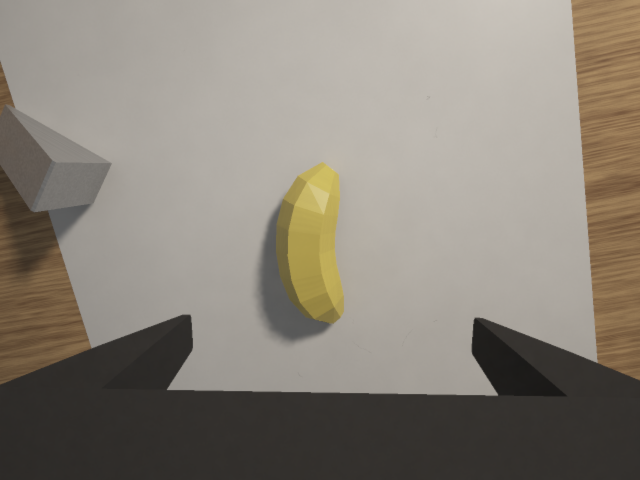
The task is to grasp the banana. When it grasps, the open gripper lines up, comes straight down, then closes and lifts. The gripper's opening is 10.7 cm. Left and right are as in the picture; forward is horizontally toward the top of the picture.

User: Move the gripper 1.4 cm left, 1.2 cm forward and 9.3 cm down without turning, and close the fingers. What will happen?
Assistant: It's held firmly, and lifts cleanly.

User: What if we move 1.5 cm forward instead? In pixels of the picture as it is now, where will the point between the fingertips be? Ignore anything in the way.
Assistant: [331, 295]

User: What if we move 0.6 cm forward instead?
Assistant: [330, 318]
